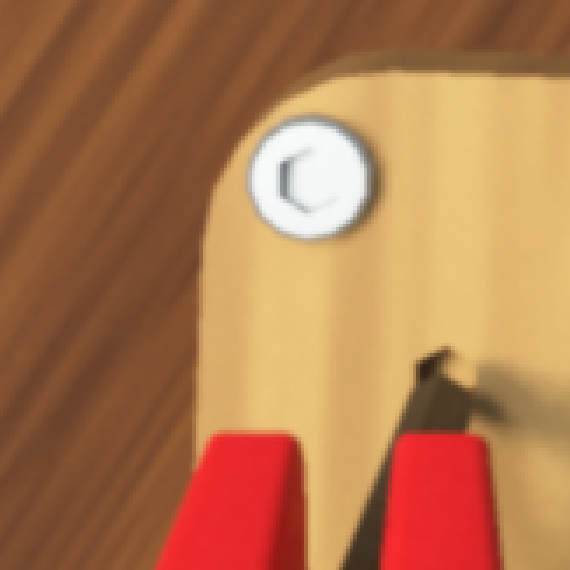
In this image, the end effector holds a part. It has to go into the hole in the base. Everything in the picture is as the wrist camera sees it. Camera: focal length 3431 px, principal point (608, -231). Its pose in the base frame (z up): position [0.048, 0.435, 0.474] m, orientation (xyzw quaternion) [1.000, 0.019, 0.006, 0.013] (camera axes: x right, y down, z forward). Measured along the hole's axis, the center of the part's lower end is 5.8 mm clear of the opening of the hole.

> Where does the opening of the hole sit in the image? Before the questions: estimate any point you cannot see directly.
(445, 381)
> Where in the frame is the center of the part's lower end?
(441, 404)
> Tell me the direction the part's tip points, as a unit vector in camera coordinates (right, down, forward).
[0.04, -0.07, 1.00]
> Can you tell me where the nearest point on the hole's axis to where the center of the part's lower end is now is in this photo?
(440, 404)
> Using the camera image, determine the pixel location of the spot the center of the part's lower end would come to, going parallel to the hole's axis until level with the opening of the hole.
(445, 380)
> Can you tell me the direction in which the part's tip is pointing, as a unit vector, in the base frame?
[0.05, 0.05, -1.00]
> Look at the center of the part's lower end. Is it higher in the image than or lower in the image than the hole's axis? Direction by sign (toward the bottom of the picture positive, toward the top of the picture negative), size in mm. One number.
0.0
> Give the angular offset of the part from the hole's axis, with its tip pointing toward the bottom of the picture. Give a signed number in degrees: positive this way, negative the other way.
-2.6
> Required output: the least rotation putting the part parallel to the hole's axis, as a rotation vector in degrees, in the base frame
[-3, 3, 0]
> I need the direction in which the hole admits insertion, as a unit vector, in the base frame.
[0.00, 0.00, -1.00]
